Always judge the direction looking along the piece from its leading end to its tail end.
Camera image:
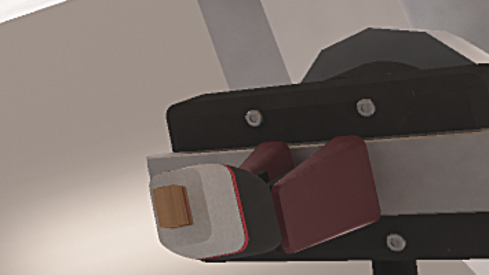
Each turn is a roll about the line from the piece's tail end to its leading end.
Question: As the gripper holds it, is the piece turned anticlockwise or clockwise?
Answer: Anticlockwise

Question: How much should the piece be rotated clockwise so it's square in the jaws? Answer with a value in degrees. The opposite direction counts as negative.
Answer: 8
